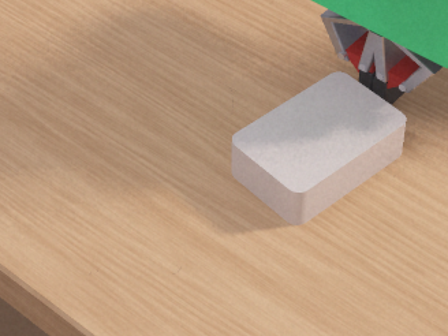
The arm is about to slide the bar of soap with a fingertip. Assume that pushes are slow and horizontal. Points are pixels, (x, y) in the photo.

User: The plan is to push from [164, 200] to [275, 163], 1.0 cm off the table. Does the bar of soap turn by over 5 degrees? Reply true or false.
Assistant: false

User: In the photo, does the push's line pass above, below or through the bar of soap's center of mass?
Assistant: Through it

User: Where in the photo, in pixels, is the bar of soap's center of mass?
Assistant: [318, 145]

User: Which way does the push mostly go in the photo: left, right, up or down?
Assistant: right
